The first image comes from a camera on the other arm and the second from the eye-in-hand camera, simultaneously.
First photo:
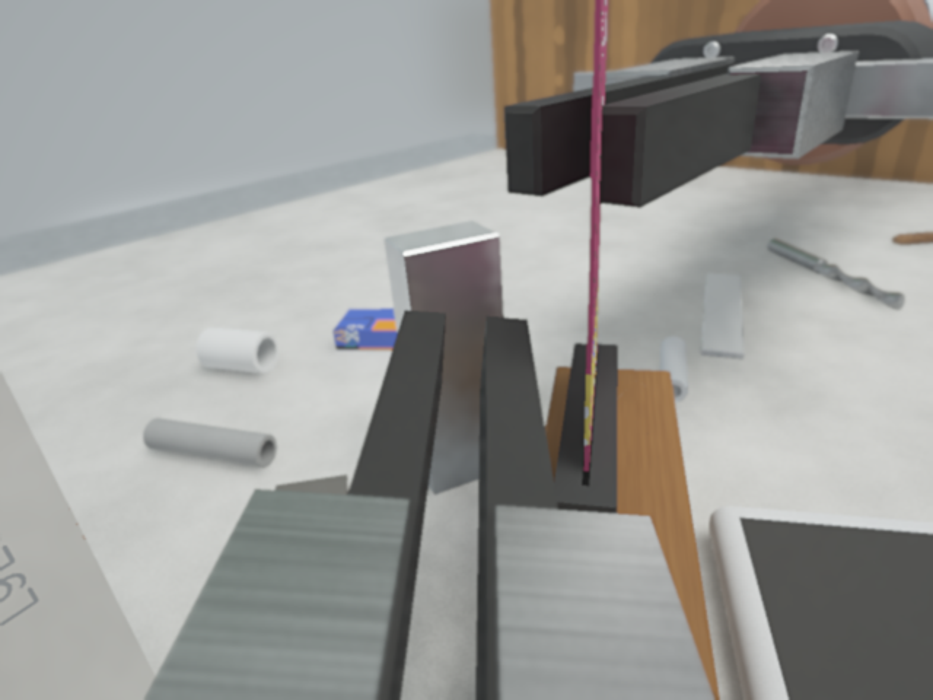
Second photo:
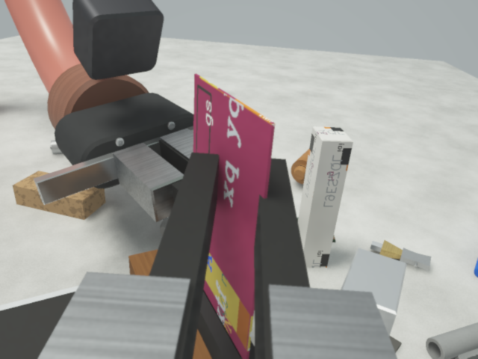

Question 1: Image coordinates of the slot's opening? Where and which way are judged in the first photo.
(591, 407)

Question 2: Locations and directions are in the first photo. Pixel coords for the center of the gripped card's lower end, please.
(591, 398)

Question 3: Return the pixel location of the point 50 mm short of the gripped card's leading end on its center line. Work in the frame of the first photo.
(597, 185)

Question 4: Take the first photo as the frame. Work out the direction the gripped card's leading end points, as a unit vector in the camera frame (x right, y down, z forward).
[0.07, 0.88, 0.46]

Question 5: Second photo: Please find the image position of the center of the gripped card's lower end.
(215, 309)

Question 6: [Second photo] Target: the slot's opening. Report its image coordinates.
(212, 303)

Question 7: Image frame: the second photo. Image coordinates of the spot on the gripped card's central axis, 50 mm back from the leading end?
(221, 199)

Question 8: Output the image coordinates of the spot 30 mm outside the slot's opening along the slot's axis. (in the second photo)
(215, 242)

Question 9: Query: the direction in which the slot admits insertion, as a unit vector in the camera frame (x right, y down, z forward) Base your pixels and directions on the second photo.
[-0.07, 0.89, 0.45]

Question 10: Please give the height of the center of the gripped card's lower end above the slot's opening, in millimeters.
0.2 mm

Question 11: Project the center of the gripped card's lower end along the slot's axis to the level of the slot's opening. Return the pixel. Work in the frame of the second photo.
(215, 309)

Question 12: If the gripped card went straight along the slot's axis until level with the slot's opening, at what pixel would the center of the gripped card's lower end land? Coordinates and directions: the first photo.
(591, 399)

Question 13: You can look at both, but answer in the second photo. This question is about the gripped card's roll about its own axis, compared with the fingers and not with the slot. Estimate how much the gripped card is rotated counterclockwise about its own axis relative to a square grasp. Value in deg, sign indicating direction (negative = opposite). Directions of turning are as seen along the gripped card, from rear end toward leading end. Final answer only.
28

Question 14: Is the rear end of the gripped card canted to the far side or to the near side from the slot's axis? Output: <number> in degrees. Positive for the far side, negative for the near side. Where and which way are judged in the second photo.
0

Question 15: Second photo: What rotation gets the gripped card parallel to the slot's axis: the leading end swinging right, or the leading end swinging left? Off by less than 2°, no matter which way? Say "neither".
neither

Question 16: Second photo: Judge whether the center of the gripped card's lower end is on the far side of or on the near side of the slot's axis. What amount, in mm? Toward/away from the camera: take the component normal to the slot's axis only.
near side, 3.3 mm

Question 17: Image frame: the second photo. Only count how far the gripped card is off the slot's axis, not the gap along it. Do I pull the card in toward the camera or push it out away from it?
Push it out away from the camera, 3.3 mm.
